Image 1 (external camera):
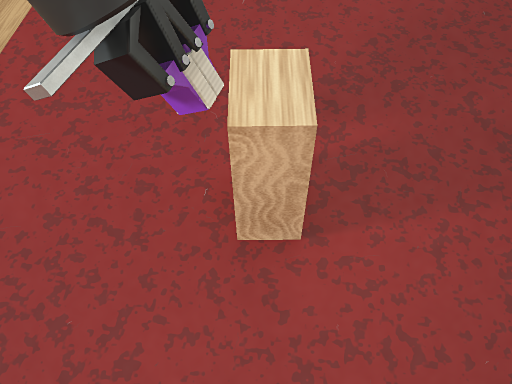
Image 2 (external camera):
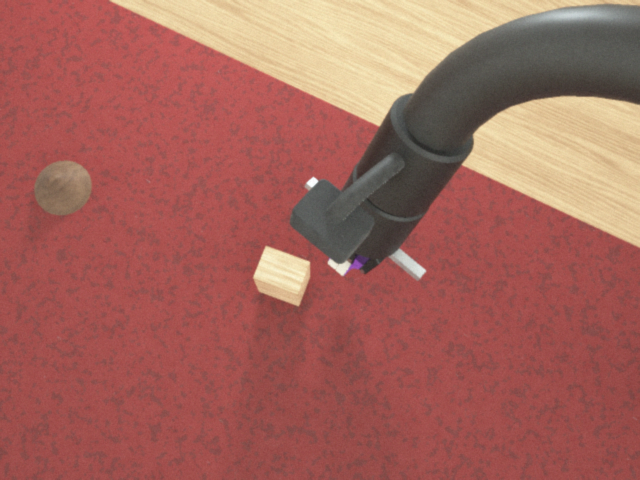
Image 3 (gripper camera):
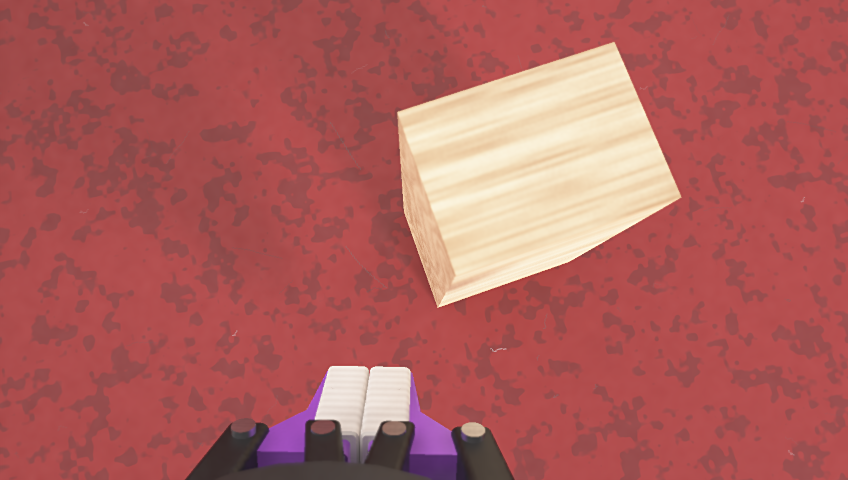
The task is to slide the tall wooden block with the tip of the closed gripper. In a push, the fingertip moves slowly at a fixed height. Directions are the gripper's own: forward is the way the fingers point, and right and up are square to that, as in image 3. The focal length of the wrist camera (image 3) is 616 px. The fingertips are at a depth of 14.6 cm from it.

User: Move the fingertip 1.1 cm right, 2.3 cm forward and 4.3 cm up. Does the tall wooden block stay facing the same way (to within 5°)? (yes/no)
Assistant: no
